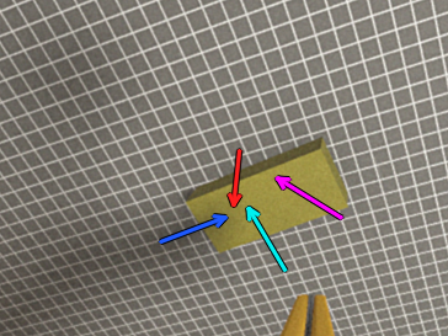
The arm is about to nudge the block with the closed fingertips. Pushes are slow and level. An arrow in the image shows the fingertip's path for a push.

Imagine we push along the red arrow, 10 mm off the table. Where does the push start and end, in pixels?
From (239, 150) to (233, 204)

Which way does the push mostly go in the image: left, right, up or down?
down

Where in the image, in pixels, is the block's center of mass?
(269, 196)

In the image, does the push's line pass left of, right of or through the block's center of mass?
Left of it

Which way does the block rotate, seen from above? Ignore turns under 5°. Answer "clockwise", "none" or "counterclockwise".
counterclockwise
